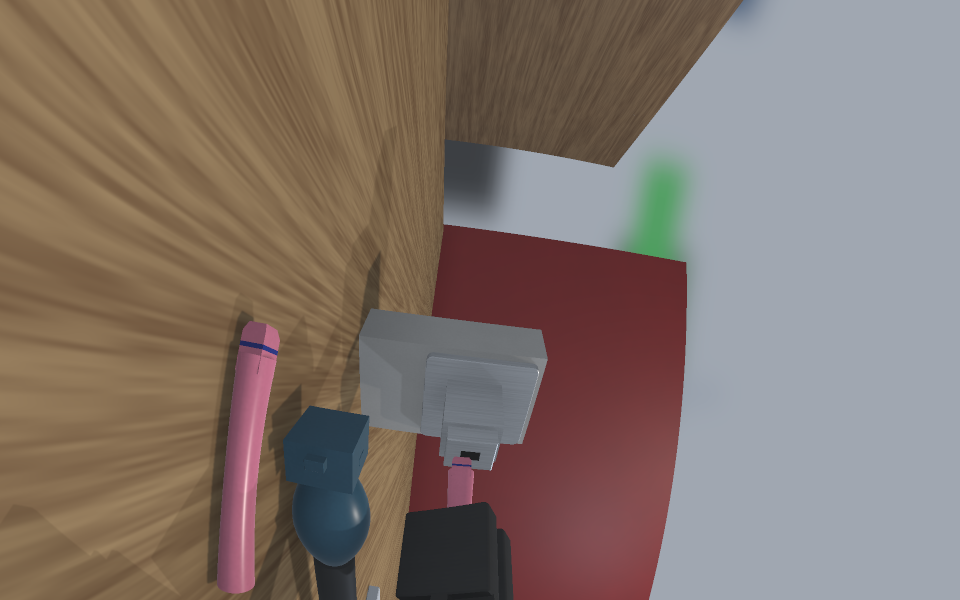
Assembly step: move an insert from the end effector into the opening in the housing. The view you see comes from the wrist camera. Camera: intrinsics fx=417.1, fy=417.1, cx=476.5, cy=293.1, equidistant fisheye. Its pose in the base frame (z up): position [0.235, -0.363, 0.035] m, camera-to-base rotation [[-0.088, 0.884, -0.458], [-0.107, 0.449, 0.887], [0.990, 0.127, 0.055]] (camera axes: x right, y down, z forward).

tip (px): [461, 459]
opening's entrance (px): [470, 455]
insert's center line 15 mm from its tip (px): [459, 494]
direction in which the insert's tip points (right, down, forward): [0.02, -0.51, 0.86]
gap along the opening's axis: 2.4 mm
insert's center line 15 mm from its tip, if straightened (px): [460, 493]
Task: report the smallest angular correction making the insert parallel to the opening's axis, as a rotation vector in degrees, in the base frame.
[0, 0, -3]
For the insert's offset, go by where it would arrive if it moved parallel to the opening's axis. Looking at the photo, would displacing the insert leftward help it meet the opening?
No
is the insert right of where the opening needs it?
no
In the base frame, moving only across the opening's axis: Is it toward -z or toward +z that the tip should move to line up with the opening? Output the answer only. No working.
+z
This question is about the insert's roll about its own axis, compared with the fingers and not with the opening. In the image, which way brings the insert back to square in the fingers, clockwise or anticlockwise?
anticlockwise
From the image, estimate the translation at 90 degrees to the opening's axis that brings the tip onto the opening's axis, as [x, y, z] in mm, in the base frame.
[0.1, 0.1, 2.9]
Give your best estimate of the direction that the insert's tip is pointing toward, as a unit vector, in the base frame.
[-0.85, 0.53, 0.00]
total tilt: 3°
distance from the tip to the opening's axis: 2.9 mm
